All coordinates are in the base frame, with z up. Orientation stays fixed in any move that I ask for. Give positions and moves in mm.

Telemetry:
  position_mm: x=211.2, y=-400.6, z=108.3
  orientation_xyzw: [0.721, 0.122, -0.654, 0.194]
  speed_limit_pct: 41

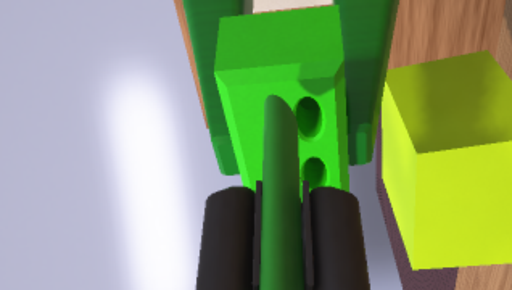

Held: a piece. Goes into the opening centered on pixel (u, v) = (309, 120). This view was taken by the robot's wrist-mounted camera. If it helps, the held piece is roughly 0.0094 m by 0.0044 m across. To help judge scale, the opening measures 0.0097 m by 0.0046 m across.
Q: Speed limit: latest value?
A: 41%
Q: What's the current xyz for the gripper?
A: x=211.2, y=-400.6, z=108.3
